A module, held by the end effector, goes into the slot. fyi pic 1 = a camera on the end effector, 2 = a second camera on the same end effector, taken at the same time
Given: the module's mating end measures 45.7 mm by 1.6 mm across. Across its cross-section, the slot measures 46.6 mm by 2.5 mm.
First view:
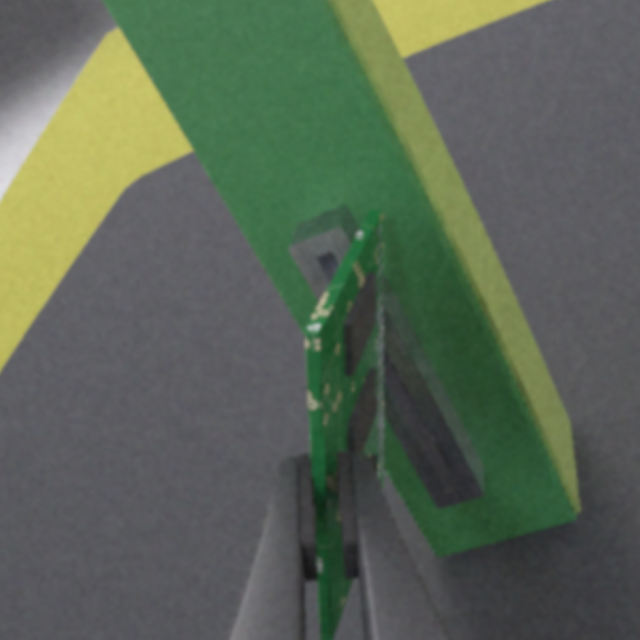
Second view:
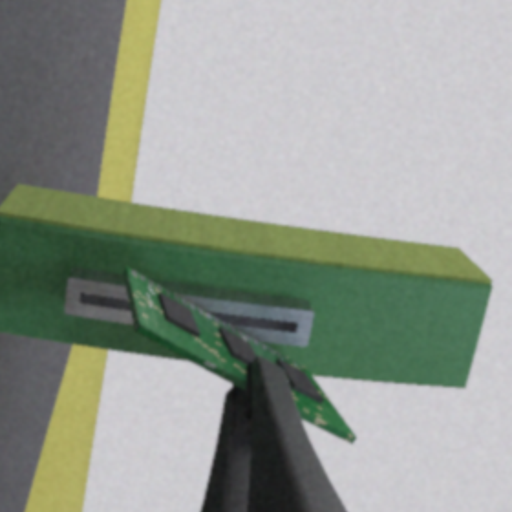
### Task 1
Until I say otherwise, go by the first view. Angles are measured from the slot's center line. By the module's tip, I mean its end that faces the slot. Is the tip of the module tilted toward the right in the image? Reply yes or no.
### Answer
yes

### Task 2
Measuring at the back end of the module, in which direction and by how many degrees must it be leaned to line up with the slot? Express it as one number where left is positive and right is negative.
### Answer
-7°

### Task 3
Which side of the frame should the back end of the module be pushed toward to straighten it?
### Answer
Right

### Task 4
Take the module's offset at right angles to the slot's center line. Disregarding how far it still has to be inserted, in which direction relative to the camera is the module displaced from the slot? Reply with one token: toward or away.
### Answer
toward

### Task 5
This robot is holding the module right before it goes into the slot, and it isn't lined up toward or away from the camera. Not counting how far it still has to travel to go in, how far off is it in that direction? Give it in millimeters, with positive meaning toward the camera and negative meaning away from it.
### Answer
+5.3 mm

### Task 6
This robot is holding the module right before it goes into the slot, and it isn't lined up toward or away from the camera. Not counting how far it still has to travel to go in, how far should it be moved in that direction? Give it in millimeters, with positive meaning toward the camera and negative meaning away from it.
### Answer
-5.3 mm

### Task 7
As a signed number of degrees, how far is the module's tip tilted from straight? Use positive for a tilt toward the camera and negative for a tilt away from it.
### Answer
-4°

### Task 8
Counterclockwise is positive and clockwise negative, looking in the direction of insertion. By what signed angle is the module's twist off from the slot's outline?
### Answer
-24°

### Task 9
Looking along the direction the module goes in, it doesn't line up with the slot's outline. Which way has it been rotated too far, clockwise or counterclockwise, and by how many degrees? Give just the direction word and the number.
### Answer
clockwise 24

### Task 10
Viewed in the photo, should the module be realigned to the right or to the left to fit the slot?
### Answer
Right

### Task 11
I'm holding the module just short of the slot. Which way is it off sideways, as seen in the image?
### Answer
Left.
